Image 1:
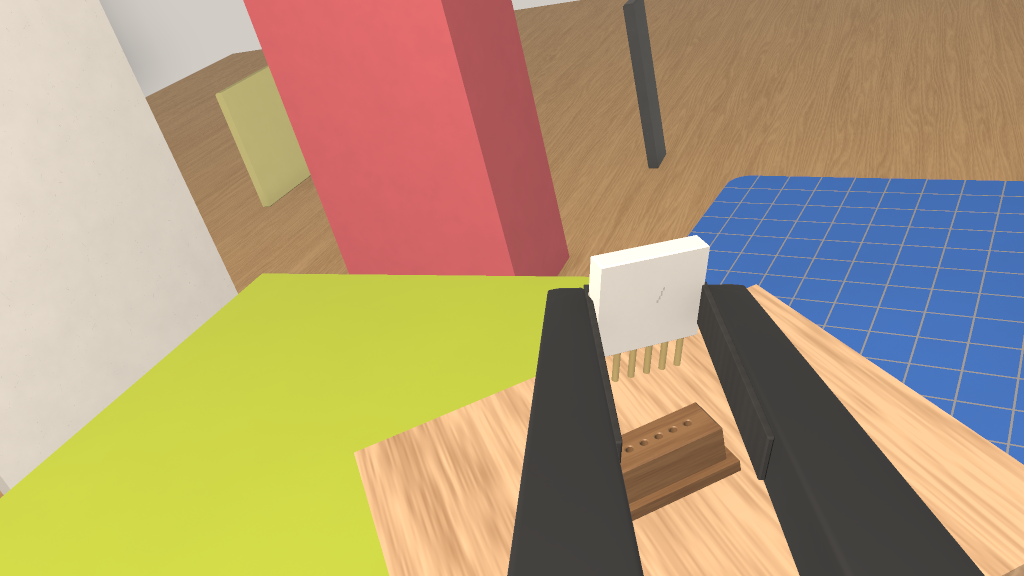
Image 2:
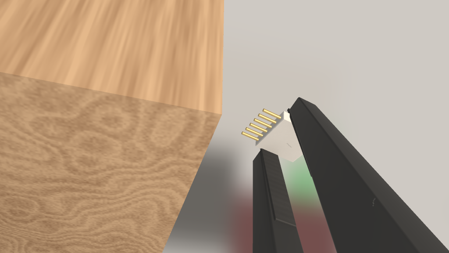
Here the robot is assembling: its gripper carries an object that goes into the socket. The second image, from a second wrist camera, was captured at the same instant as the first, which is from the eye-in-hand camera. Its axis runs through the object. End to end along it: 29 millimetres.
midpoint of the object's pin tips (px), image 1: (638, 373)
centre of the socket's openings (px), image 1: (651, 439)
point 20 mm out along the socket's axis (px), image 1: (636, 363)
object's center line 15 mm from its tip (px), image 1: (644, 312)
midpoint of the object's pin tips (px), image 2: (252, 121)
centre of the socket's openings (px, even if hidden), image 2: (212, 114)
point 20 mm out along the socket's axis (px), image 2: (257, 123)
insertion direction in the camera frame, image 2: [-0.96, -0.18, -0.21]
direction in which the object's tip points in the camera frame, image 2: [-0.88, -0.38, -0.28]
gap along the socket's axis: 17.5 mm
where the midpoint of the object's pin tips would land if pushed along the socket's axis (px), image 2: (212, 114)
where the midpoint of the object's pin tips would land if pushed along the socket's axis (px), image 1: (651, 438)
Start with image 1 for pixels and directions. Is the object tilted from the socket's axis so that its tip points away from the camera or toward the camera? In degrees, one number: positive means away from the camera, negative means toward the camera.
2
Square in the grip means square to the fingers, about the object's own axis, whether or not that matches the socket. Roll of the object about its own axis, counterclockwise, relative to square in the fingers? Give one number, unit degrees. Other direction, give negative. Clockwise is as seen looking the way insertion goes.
19
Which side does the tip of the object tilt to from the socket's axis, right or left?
left
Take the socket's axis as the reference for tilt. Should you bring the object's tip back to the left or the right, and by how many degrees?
The right, 13°
